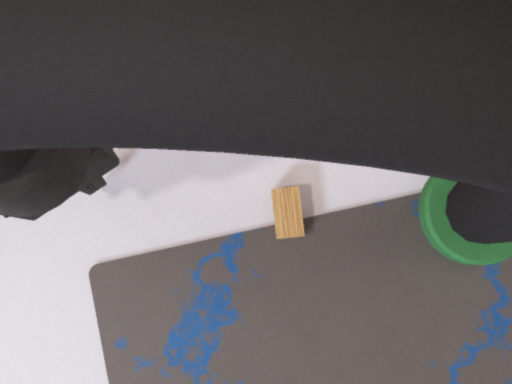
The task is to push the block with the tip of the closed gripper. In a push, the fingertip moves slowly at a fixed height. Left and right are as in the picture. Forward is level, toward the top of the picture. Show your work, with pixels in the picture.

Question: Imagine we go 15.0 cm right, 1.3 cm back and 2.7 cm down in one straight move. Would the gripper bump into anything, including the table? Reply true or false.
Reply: Path of the gripper's tip: (95, 184) to (275, 202)
Height above the table: 1.2 cm to -1.5 cm
After 6.7 cm, a finger hits the table at (174, 186).
Answer: true
